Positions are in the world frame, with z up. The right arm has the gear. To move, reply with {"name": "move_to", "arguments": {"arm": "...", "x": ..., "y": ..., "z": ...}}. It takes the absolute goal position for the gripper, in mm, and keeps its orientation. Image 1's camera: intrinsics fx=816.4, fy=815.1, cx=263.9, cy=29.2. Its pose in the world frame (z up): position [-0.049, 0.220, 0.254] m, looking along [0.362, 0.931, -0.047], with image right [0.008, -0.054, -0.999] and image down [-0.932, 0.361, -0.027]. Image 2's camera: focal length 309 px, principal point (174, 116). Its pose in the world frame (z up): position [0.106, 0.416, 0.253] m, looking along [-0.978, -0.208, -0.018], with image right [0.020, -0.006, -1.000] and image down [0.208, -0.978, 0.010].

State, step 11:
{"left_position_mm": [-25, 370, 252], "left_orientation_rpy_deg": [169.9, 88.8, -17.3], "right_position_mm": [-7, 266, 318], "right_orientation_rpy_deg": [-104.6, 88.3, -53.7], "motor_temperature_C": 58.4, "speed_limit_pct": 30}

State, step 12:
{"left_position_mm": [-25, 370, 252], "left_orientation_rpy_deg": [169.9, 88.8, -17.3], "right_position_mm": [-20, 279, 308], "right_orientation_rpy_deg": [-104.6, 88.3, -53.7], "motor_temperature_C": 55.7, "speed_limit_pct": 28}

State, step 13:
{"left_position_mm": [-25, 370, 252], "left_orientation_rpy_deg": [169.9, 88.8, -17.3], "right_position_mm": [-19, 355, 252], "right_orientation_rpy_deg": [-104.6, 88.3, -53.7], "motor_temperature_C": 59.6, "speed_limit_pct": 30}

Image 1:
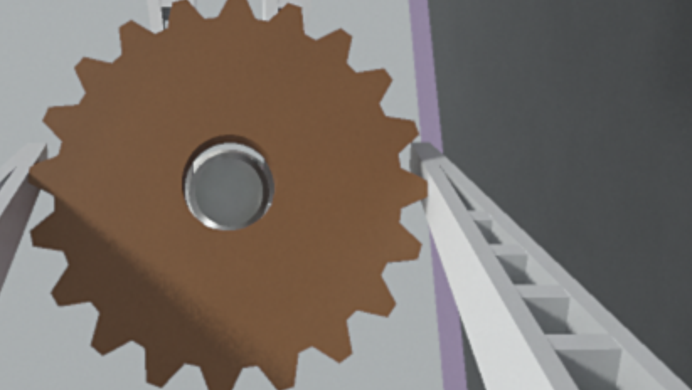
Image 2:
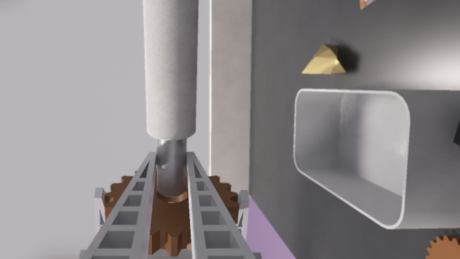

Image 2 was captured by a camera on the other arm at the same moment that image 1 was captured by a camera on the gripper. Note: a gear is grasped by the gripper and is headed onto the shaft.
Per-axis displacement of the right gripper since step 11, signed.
[-12, 89, -66]
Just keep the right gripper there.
{"name": "move_to", "arguments": {"arm": "right", "x": -19, "y": 355, "z": 252}}
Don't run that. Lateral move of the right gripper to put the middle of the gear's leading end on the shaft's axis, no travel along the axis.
{"name": "move_to", "arguments": {"arm": "right", "x": -20, "y": 355, "z": 252}}
